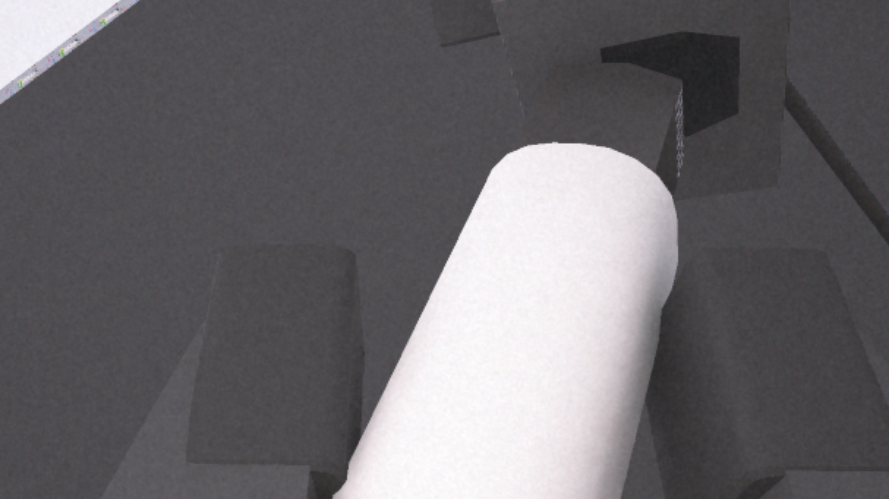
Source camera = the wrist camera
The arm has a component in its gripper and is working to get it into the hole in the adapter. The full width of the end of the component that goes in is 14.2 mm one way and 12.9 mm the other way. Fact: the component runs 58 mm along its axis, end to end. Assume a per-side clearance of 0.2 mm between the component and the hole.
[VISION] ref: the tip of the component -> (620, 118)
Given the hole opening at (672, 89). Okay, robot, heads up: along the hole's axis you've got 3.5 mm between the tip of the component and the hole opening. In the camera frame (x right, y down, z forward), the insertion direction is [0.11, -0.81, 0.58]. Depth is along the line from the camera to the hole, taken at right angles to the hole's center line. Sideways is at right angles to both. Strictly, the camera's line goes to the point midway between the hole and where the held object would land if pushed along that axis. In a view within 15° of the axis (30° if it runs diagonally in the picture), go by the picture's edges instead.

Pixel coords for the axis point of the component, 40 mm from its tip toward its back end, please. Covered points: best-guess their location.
(508, 430)
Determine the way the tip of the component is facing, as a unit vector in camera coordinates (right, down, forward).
[0.39, -0.73, 0.56]
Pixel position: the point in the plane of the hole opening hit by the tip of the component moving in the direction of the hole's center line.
(618, 97)
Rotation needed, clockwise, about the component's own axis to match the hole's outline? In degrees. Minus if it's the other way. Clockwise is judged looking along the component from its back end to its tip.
-2
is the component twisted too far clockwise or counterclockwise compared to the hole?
clockwise
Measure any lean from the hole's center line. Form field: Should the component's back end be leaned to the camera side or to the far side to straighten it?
The back end should be leaned 7° to the far side.
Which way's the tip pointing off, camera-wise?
Away from the camera.
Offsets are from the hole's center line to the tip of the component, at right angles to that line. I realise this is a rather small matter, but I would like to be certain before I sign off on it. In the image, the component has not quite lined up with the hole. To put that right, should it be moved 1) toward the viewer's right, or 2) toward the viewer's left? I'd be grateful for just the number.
1
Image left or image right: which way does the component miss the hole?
Image left
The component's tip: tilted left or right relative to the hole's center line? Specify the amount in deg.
right, 15°
